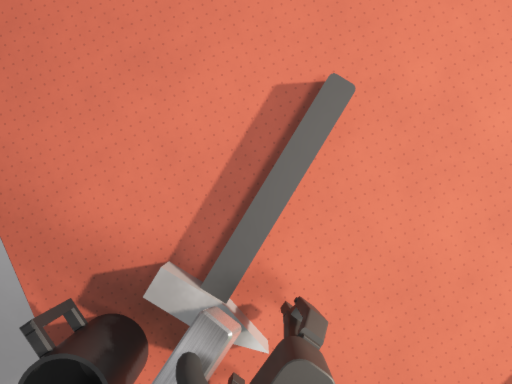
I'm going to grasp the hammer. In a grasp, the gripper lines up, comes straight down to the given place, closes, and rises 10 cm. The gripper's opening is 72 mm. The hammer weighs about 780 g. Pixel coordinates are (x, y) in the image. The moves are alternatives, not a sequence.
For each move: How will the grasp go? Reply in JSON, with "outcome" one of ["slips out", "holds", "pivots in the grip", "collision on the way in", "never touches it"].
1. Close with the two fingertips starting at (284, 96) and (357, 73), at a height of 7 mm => {"outcome": "slips out"}
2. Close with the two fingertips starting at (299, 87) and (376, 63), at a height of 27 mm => {"outcome": "never touches it"}
